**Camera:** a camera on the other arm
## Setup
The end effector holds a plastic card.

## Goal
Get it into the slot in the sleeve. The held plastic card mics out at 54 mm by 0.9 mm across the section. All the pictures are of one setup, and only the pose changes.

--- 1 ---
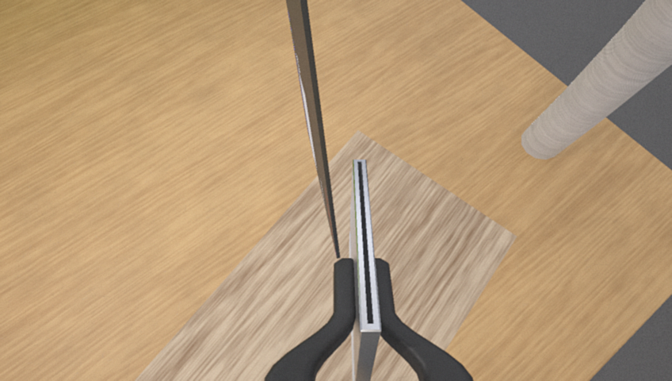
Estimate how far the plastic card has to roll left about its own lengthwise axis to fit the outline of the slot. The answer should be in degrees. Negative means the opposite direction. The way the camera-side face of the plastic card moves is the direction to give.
11
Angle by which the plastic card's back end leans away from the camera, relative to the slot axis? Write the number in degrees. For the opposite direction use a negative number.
2
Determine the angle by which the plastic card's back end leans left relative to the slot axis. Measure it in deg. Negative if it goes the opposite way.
5
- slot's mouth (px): x=364, y=226

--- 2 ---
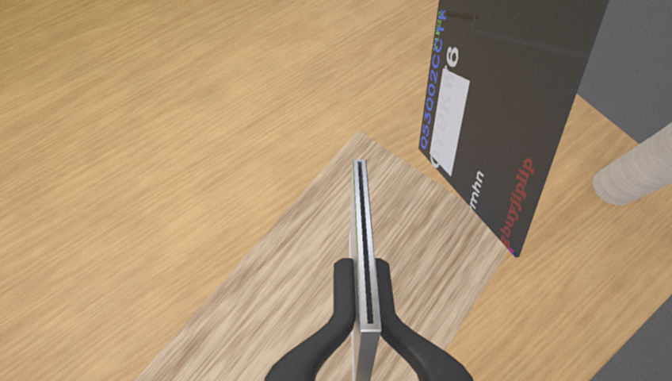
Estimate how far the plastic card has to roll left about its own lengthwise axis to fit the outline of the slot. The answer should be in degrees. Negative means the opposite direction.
8
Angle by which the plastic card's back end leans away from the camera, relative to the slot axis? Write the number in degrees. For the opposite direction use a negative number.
15
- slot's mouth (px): x=364, y=226
